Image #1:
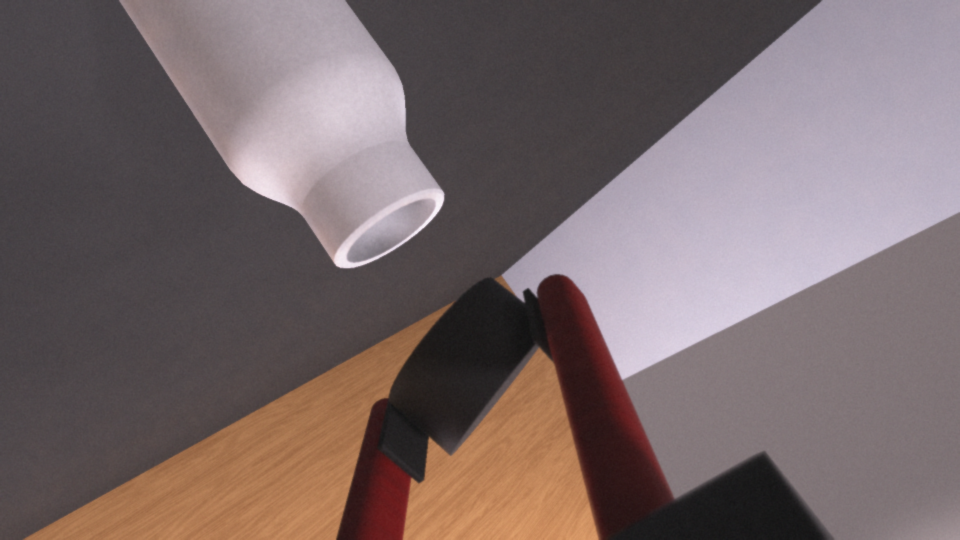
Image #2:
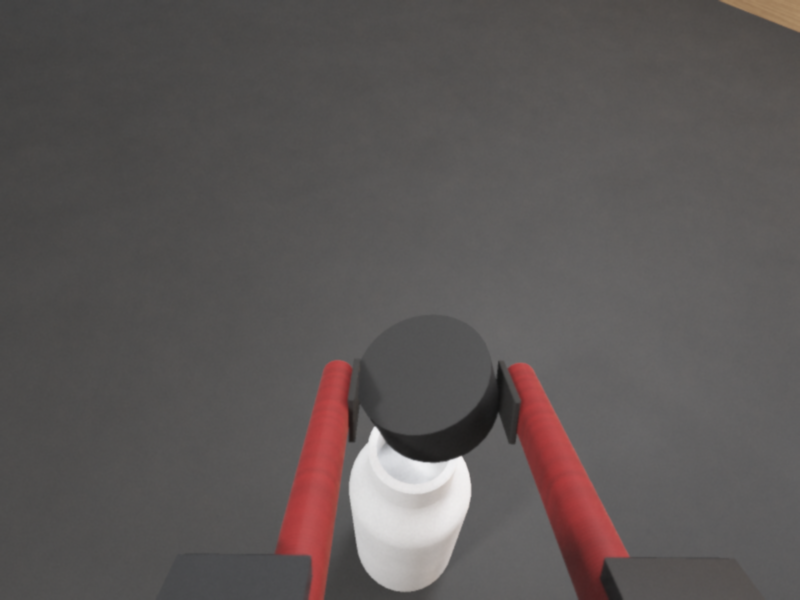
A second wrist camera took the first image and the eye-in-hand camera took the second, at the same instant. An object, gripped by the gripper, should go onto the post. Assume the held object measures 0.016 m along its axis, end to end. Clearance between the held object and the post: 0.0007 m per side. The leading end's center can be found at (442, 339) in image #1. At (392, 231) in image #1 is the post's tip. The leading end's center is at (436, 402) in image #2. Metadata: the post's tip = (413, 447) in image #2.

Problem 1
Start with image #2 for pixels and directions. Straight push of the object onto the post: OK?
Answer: Not yet. Tilt the object's rear end 17 degrees right and 3 degrees away from the camera, pivoting on its leading end. Move the object 4.5 mm left and 1.8 mm toward the camera. Then guide it straight on.
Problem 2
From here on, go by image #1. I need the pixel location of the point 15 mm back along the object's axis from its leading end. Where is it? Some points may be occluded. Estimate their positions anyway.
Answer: (500, 386)
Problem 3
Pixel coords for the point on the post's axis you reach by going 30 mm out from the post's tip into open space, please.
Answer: (476, 352)
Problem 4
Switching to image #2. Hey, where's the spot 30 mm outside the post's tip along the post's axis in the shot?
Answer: (418, 393)
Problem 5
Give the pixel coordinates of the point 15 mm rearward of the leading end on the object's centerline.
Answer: (422, 371)
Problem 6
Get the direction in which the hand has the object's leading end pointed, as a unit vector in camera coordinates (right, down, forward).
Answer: [0.27, 0.63, 0.73]
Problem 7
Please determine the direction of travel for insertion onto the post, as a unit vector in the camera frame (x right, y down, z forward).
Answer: [-0.02, 0.66, 0.75]
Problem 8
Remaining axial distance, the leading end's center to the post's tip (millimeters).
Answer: 23.9 mm
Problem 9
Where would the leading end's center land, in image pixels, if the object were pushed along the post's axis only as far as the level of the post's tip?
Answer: (429, 443)
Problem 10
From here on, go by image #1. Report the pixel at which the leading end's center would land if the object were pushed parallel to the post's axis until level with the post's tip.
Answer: (378, 245)
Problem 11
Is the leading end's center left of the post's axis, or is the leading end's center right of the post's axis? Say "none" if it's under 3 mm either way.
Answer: left
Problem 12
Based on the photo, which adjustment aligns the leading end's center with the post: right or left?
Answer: right
